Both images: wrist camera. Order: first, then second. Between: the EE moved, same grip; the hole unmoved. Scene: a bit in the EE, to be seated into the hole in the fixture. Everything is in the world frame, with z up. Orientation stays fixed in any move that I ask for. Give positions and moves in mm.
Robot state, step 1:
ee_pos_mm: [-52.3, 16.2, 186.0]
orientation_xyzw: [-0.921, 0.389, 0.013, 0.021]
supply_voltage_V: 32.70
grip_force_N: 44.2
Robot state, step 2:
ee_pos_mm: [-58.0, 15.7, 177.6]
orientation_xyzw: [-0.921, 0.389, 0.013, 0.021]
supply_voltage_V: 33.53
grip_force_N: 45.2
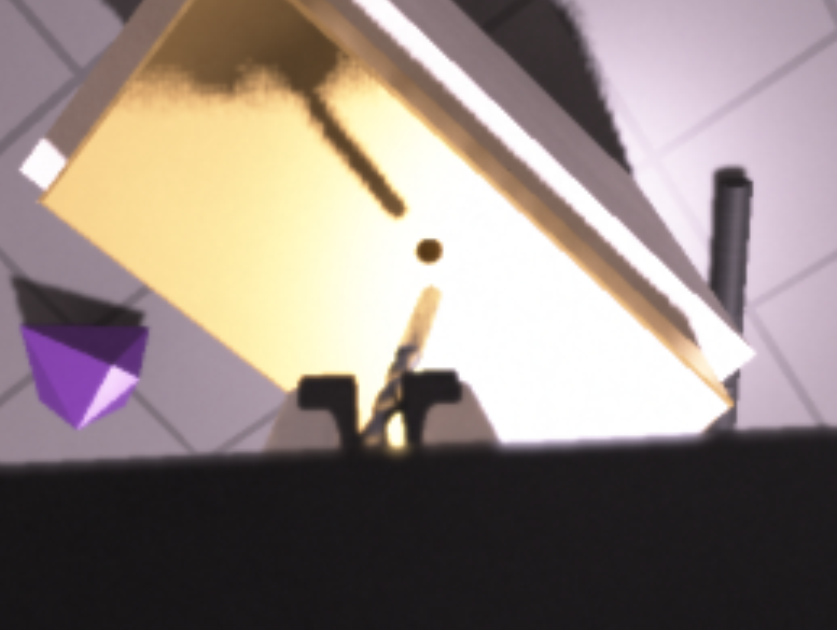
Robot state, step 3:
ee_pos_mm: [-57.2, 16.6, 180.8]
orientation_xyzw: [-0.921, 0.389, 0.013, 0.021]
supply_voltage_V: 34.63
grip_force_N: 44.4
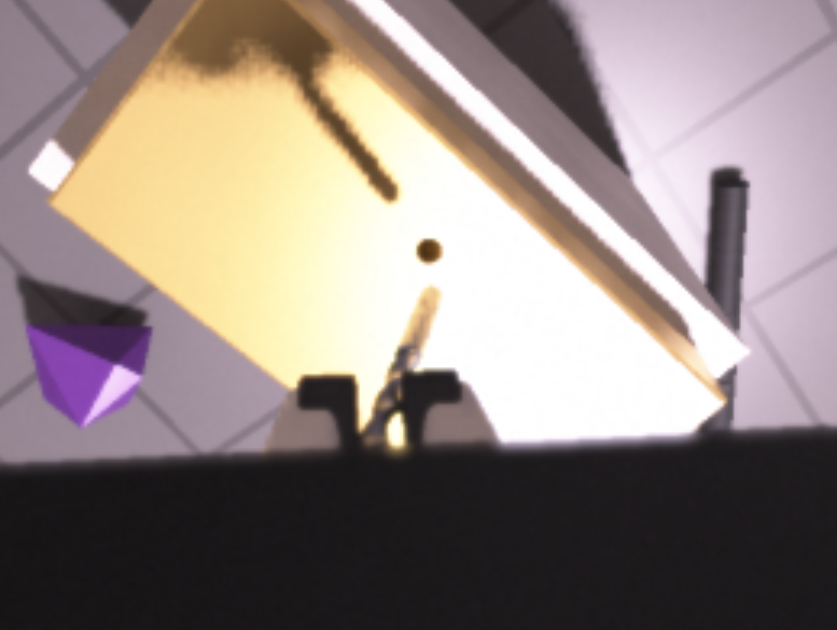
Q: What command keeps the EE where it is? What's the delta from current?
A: [0.0, 0.0, 0.0]
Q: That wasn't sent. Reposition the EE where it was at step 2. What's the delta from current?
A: [-0.8, -0.9, -3.2]
